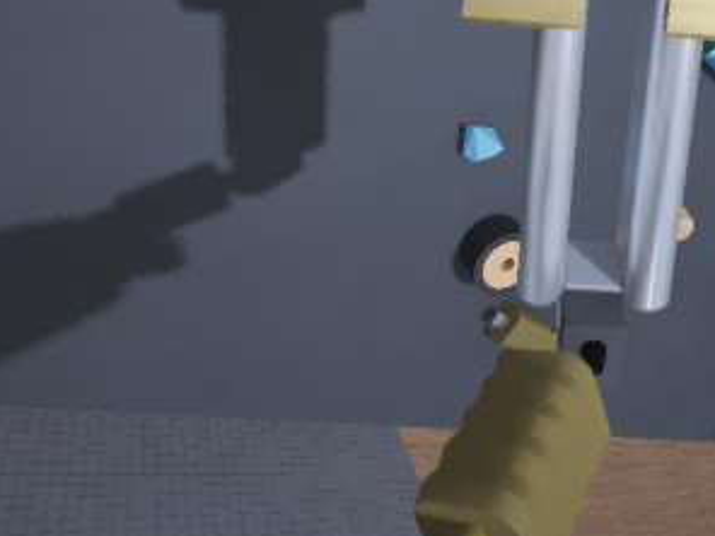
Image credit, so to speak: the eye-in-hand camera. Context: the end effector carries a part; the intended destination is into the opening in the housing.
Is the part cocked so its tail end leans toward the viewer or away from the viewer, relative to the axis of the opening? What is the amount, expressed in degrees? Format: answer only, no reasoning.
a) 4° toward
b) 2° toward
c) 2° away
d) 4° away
a

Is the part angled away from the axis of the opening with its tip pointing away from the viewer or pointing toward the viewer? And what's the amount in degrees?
away, 4°

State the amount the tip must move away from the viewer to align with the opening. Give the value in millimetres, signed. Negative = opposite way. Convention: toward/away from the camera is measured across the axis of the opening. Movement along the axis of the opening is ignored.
0

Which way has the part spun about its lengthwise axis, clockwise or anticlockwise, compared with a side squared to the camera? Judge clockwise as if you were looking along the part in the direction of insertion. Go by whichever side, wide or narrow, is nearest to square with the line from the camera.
anticlockwise

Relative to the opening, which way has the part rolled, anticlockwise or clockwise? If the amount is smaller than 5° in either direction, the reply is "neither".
anticlockwise

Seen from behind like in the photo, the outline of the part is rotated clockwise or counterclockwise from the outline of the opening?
counterclockwise

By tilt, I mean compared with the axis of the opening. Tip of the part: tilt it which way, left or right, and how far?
21° to the left

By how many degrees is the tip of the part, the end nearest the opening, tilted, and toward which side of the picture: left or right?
21° to the right

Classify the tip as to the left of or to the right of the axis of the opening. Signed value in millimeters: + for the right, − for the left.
-4

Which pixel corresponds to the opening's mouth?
x=591, y=358

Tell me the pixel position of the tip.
x=568, y=365

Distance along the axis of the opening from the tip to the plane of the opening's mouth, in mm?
2 mm

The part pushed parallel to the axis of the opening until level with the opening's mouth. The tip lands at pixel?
x=568, y=358

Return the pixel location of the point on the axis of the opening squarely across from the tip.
x=592, y=365
